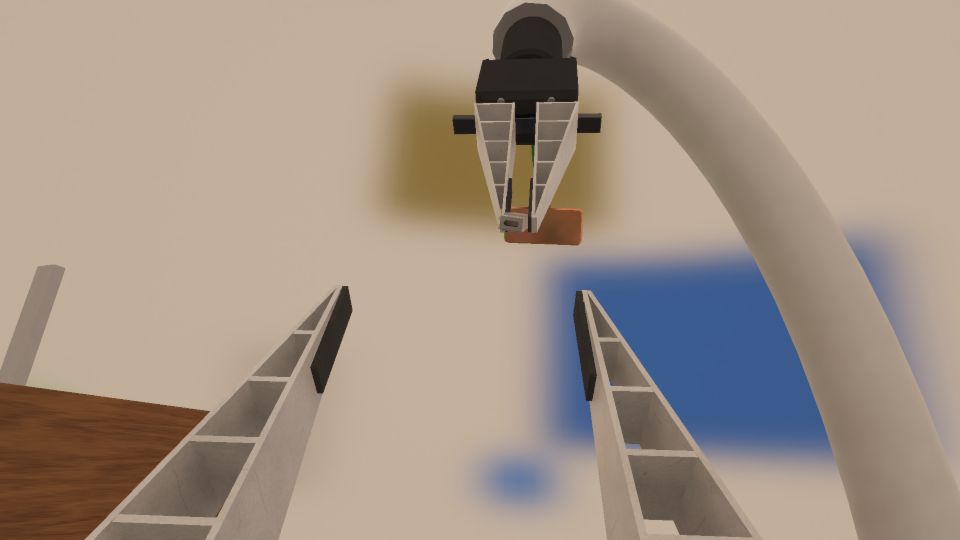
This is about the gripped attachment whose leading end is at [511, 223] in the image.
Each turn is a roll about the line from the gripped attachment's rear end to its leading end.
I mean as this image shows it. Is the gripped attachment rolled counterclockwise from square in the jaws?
No
